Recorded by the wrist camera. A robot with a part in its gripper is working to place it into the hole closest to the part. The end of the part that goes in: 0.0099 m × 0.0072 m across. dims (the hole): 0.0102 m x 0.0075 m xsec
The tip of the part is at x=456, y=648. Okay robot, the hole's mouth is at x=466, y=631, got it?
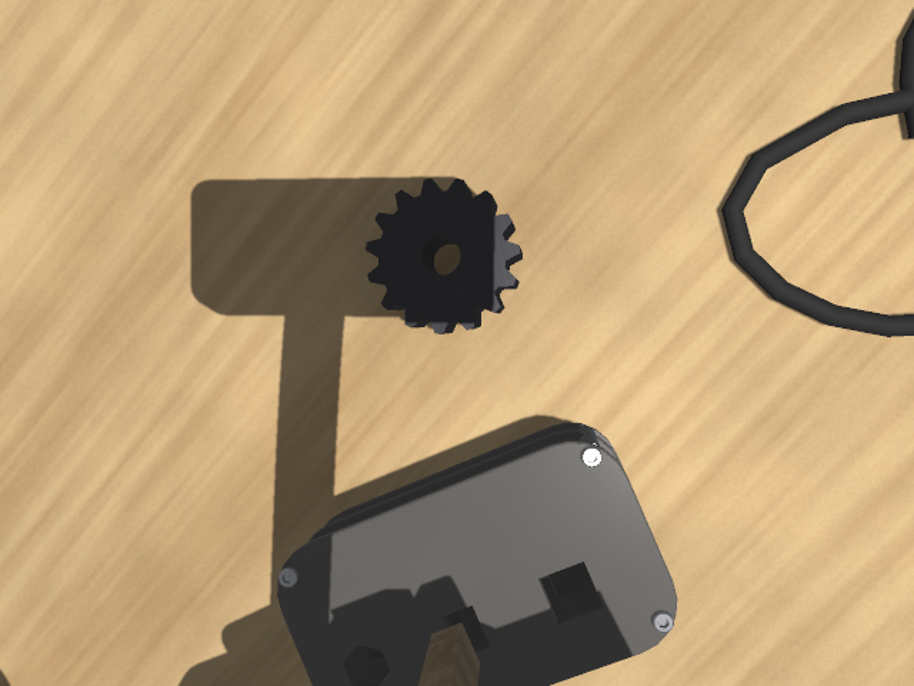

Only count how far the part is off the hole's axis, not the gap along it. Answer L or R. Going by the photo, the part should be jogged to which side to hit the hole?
R
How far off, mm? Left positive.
1.2 mm
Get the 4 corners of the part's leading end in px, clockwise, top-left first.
x=431, y=633, x=461, y=621, x=480, y=662, x=450, y=674
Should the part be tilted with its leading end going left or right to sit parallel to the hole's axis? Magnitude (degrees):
Right, 3.2°
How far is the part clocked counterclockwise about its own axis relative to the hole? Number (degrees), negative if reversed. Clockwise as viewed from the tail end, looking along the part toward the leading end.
0.0
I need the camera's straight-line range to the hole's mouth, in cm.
17.2 cm
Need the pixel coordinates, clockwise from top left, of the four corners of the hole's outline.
x=442, y=616, x=472, y=605, x=490, y=646, x=460, y=657
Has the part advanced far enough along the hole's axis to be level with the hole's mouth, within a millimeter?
No
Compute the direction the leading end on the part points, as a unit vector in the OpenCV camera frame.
[0.09, -0.08, 0.99]
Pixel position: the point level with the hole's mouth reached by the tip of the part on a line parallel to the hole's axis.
x=461, y=629
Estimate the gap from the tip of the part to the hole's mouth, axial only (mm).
9.1 mm
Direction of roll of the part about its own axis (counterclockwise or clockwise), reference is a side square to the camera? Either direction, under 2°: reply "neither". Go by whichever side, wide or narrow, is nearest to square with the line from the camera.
Counterclockwise
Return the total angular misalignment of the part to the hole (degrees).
3.7°
